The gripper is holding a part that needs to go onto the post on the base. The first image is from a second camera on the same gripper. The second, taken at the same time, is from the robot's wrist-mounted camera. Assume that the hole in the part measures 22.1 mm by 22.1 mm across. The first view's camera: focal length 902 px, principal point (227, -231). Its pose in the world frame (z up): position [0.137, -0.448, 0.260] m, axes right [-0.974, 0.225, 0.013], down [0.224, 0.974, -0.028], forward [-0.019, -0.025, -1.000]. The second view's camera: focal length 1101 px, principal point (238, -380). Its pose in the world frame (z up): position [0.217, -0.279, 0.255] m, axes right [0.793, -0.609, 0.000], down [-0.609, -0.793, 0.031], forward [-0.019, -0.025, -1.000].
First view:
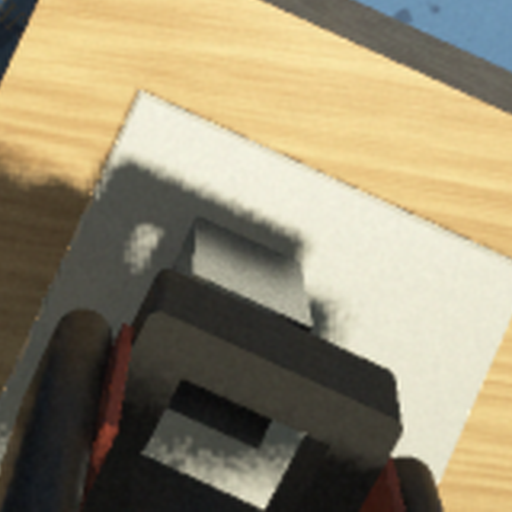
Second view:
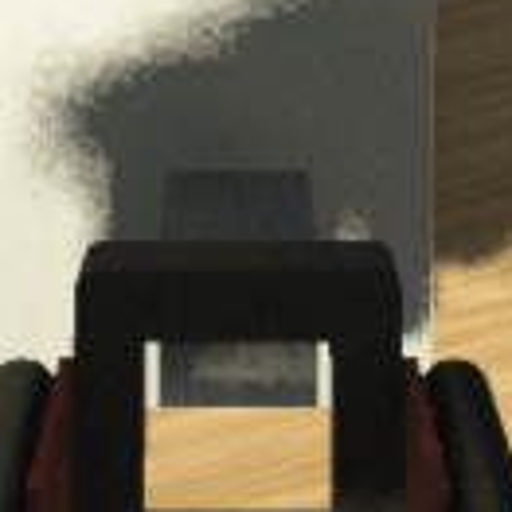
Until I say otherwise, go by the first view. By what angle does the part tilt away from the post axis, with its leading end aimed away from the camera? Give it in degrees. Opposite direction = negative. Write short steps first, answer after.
If it were straight, the part would be seen about 34° from end-on
It's seen about 44° from end-on
Its back end leans 44 - 34 = 10° away from the camera, so its leading end points towards the camera
So: -10
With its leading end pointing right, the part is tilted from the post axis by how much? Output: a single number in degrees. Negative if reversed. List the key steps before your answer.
Leading end at (227, 420)
10 mm back along its center line: (221, 483)
If it were straight, that would be at (227, 471)
The difference has a component of 6.3 px left
At about 7.36 px/mm, that's 6.3 / 7.36 = 0.9 mm
Its back end leans asin(0.9 / 10) = 5° that way, so its leading end points right
So: 5
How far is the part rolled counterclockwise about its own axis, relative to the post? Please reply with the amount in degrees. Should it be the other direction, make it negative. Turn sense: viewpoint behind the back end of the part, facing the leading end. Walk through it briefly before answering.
Across its leading end, its midline runs from (110, 366) to (343, 473)
Matched to the post, that would run from (110, 366) to (343, 473)
So it's rolled about 0°
So: 0
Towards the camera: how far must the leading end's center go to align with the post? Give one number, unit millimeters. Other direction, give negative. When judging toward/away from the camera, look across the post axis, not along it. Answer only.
0.0
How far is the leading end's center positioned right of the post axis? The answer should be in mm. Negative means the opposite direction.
0.0
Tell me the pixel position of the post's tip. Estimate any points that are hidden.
(226, 361)
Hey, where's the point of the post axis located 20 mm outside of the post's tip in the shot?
(227, 450)
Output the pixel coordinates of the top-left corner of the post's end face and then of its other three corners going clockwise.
(193, 273), (313, 327), (258, 450), (138, 395)
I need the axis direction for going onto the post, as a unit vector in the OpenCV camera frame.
[-0.01, 0.03, 1.00]
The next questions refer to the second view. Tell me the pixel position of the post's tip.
(238, 330)
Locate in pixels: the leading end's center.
(238, 407)
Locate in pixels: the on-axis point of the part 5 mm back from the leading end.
(238, 431)
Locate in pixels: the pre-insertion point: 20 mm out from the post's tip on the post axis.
(237, 447)
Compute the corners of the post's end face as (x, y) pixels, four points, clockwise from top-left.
(157, 251), (318, 251), (318, 408), (157, 408)
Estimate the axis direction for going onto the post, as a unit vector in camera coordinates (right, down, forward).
[0.00, -0.03, 1.00]
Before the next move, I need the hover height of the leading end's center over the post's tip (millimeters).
13.8
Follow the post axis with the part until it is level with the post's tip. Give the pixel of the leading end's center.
(238, 330)
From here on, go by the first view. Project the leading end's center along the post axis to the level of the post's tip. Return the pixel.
(225, 361)
